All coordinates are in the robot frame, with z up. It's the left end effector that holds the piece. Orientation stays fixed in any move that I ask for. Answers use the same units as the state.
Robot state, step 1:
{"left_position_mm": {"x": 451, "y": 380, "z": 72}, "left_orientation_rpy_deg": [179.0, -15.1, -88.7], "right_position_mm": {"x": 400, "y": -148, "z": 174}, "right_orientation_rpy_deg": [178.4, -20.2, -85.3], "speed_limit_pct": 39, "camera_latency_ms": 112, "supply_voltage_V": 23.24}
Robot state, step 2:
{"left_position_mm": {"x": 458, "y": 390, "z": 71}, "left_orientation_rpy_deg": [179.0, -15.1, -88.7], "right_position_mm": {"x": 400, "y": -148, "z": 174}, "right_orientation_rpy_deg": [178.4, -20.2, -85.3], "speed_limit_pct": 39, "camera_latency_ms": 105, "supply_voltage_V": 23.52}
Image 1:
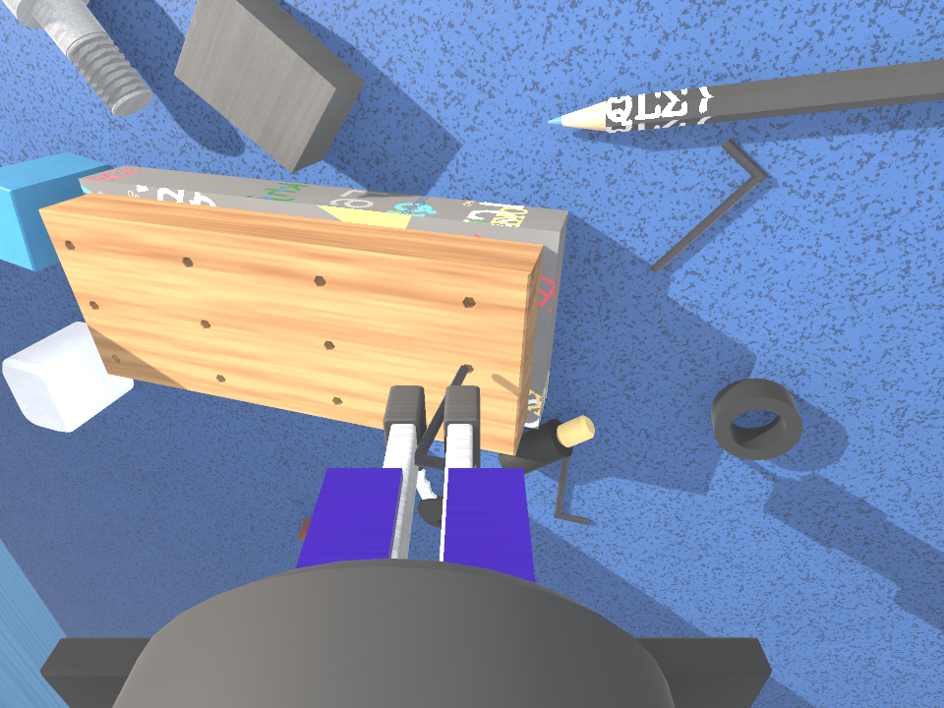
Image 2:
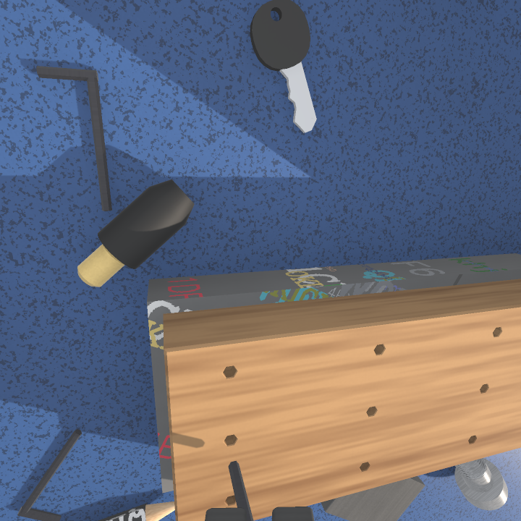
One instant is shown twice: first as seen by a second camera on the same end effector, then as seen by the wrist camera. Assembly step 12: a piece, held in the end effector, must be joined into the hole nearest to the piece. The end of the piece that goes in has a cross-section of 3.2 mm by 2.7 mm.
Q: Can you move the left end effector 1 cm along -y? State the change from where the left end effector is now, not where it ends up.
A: {"x": 0, "y": -10, "z": 0}
